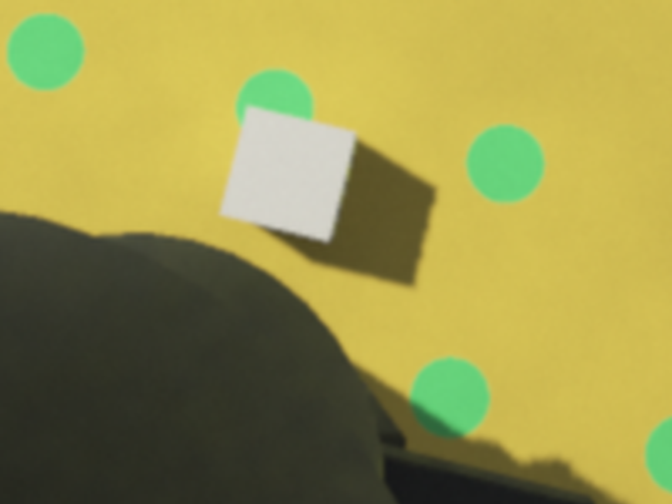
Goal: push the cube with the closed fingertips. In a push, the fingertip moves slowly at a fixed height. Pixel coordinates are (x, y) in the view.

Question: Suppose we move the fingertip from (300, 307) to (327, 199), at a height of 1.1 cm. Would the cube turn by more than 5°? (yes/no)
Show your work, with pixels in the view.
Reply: In the view, it goes mostly up.
The center of mass is at (292, 174).
The push's line passes right of the center of mass.
Pushing up, right of the center of mass, turns it counterclockwise.
Answer: yes
